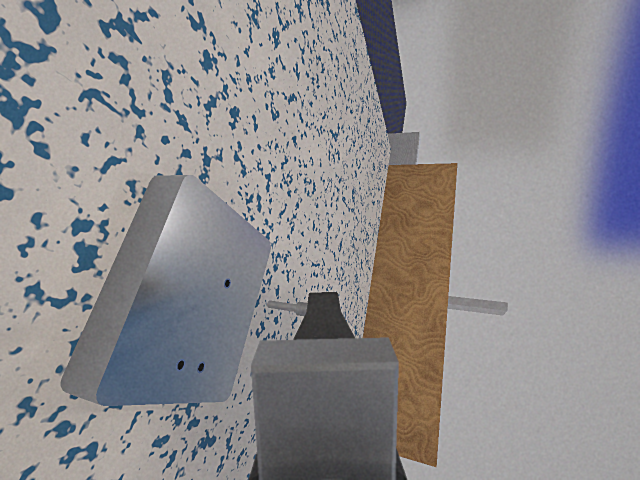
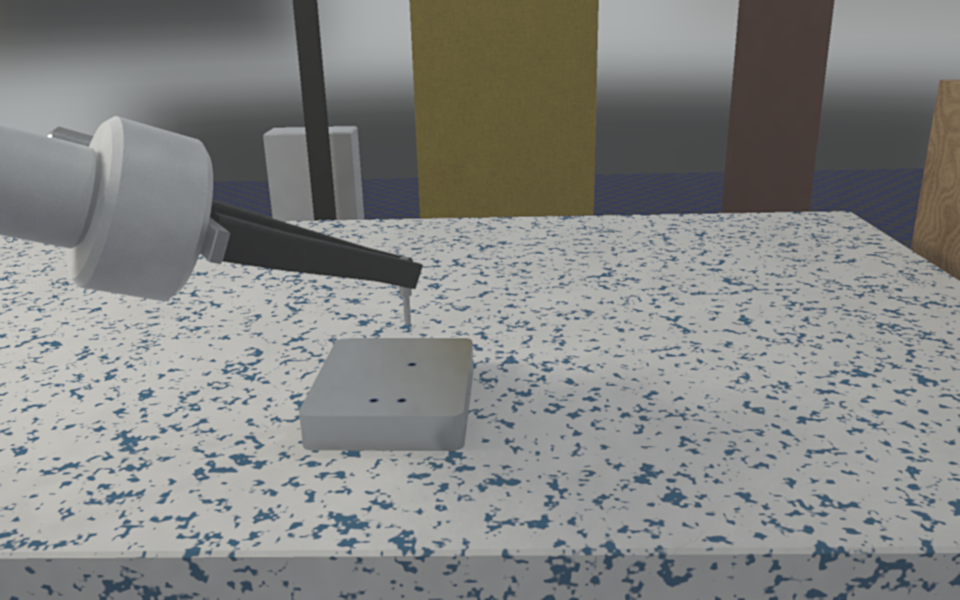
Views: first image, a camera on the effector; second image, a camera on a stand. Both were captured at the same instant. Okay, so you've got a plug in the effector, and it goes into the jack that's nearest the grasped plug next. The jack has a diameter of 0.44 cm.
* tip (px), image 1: (268, 304)
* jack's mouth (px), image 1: (227, 283)
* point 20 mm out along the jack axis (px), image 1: (256, 287)
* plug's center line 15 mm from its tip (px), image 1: (293, 307)
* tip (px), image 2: (407, 323)
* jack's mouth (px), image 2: (412, 364)
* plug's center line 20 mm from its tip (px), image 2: (405, 291)
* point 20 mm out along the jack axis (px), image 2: (410, 334)
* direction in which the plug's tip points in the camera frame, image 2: [0.02, 0.94, 0.35]
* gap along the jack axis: 30 mm
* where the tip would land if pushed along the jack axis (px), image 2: (410, 370)
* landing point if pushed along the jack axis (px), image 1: (223, 297)
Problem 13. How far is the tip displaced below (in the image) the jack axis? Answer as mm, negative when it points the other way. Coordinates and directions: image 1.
8
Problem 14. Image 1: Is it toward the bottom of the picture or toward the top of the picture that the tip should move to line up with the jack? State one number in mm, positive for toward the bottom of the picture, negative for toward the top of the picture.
-8
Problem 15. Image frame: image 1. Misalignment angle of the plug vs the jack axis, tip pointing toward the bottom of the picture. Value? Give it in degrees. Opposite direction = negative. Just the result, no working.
0.0
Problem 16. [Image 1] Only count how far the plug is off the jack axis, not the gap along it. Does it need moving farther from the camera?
Yes.
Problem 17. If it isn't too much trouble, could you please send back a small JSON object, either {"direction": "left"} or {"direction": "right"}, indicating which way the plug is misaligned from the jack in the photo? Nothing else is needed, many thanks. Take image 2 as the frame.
{"direction": "left"}
